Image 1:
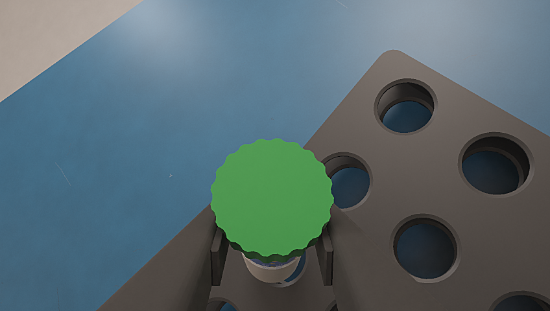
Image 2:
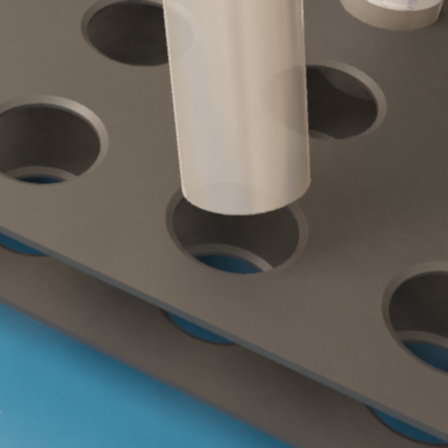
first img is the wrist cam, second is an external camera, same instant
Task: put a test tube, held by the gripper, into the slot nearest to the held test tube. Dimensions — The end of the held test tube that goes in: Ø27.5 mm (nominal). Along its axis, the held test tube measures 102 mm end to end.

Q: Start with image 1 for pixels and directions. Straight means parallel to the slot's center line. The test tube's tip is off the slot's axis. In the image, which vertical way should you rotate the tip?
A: Up
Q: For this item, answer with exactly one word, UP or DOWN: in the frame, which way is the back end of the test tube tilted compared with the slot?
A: UP
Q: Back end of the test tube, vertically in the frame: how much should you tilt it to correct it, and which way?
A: 9°, down
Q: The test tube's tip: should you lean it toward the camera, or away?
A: toward
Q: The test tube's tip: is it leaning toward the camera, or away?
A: away
